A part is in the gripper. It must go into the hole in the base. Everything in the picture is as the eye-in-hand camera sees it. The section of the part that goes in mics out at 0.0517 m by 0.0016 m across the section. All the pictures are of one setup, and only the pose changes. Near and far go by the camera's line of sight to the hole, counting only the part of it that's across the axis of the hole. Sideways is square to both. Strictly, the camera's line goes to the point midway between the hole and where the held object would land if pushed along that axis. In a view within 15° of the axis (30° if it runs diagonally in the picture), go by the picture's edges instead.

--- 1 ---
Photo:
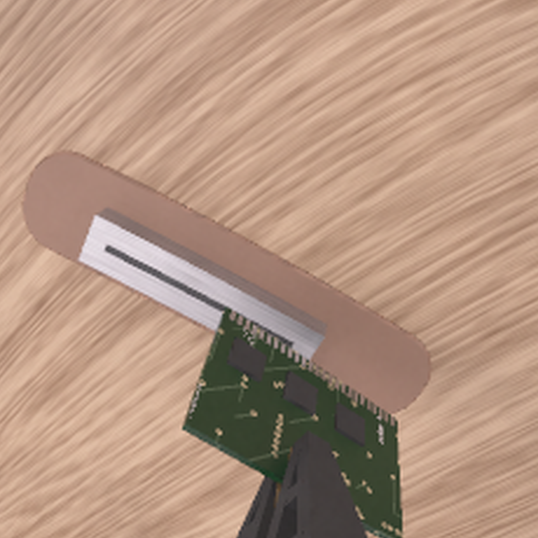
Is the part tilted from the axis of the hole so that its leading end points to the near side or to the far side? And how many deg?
near side, 5°

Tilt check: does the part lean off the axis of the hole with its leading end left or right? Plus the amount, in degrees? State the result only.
left, 4°

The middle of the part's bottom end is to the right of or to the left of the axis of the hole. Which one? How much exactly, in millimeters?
right, 33 mm
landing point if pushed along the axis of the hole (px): [317, 357]

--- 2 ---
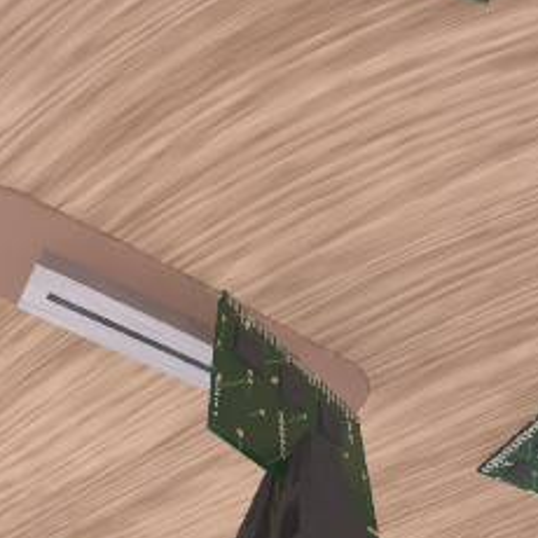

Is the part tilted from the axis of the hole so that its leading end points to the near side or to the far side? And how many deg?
near side, 1°

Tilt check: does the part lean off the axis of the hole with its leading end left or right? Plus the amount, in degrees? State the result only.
right, 2°

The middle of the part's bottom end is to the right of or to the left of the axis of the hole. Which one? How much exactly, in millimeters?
right, 34 mm
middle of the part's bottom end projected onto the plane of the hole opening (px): [295, 356]

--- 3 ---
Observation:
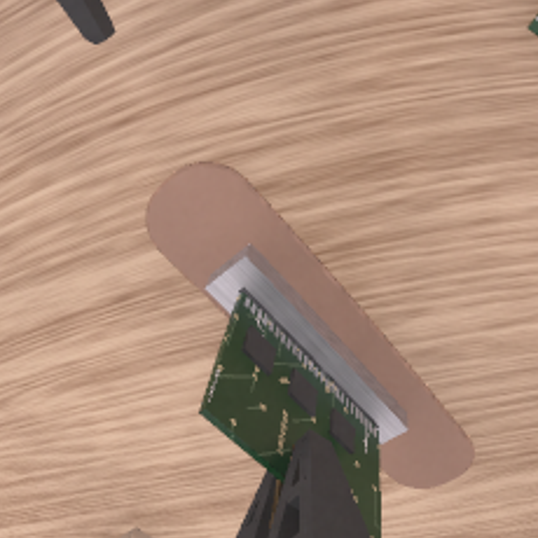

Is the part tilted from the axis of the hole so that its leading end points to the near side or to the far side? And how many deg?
0°

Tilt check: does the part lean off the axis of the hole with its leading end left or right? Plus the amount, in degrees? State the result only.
0°

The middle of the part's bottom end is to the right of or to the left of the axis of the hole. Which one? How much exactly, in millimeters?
0 mm
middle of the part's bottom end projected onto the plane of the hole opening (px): [314, 363]

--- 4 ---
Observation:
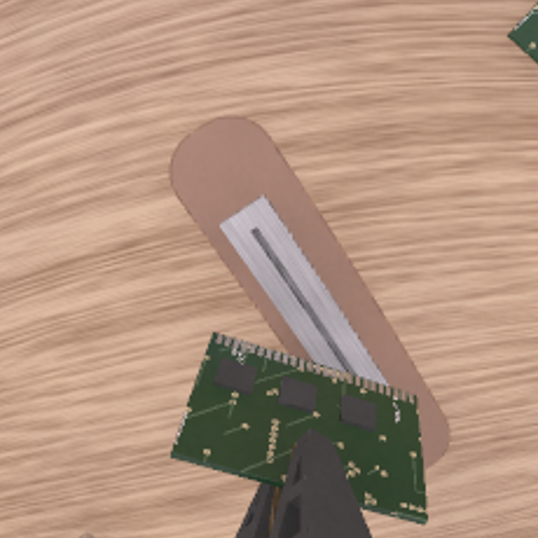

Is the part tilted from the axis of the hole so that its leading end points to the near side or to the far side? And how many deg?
near side, 14°

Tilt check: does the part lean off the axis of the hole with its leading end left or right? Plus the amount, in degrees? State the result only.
right, 9°
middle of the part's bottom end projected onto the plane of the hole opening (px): [313, 348]

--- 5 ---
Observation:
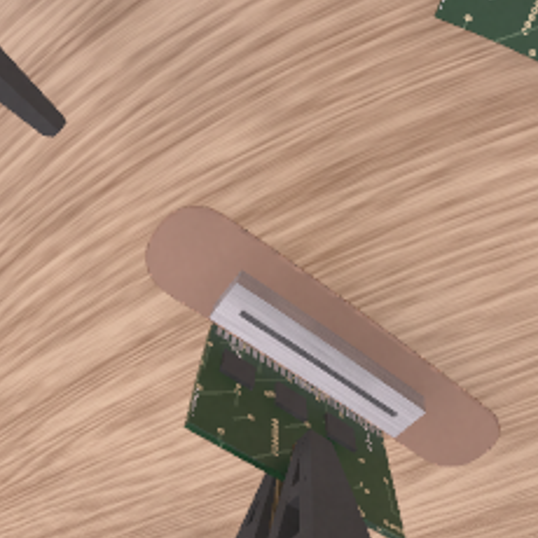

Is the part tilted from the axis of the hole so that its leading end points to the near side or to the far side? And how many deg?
far side, 8°

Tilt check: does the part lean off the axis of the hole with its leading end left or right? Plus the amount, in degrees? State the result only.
left, 5°

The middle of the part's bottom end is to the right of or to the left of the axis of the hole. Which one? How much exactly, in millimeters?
left, 5 mm
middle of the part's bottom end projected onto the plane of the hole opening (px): [303, 355]

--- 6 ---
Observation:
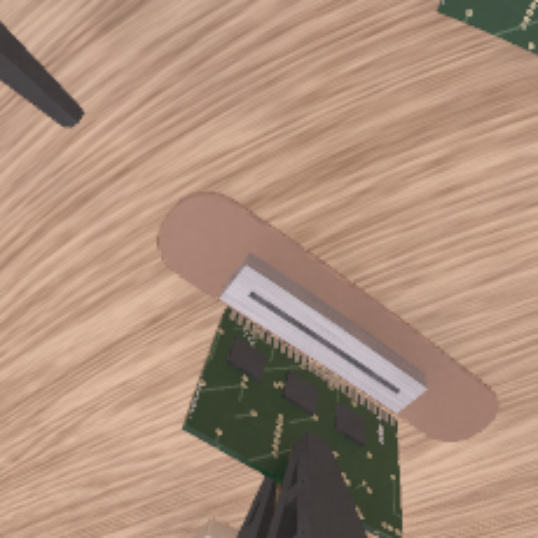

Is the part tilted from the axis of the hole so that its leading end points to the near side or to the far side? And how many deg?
far side, 2°

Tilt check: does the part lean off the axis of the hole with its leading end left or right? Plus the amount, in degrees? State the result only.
0°

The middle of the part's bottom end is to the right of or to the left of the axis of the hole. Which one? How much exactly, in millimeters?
left, 3 mm
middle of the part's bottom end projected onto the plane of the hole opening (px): [319, 322]
